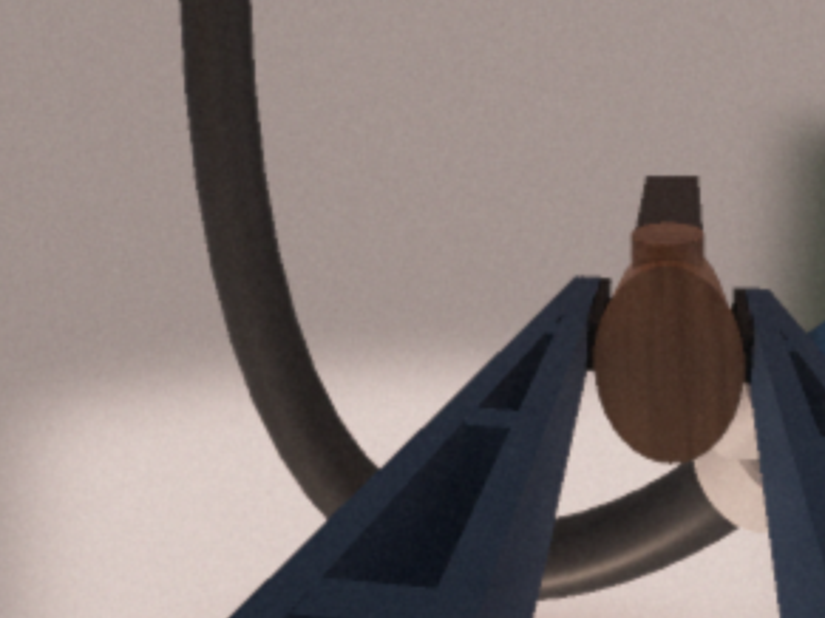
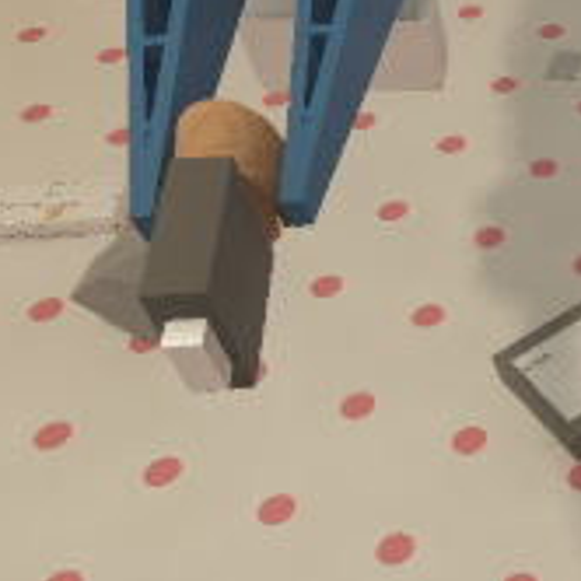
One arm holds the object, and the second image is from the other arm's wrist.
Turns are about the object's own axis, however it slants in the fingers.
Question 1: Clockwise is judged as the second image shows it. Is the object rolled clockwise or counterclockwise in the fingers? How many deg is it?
4.1° clockwise
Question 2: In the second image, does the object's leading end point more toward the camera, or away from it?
toward
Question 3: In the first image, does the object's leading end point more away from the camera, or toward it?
away
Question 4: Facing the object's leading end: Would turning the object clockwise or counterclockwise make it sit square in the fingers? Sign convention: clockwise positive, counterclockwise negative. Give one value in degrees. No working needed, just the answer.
-4.1
